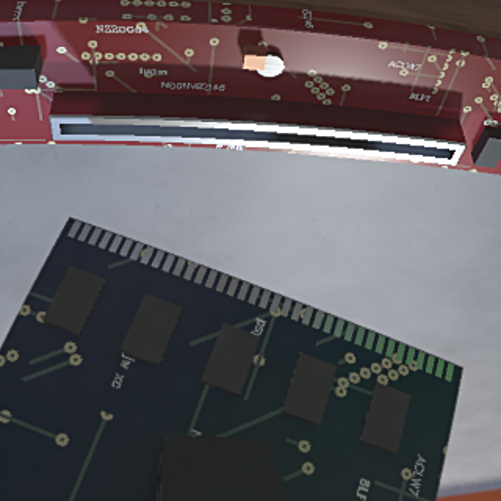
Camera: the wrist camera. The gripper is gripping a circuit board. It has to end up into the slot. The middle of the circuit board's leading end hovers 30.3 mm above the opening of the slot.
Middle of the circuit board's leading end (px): x=269, y=291
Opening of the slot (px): x=264, y=136
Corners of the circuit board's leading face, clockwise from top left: x=78, y=219, x=455, y=363, x=452, y=366, x=78, y=223
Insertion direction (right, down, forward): [0.00, -0.91, 0.42]
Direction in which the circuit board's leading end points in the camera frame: [0.32, -0.86, 0.40]
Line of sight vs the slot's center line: 46 deg
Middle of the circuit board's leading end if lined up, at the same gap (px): x=272, y=267
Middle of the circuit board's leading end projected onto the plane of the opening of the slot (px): x=262, y=163
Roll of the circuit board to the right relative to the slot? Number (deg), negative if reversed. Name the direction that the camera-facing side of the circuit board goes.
4
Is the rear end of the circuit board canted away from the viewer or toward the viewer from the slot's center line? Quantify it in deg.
Toward, 2 deg
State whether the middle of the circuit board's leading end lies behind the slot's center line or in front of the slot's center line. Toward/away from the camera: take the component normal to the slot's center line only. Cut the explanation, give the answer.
Behind
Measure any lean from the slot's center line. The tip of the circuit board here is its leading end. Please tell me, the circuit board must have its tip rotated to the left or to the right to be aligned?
To the left.
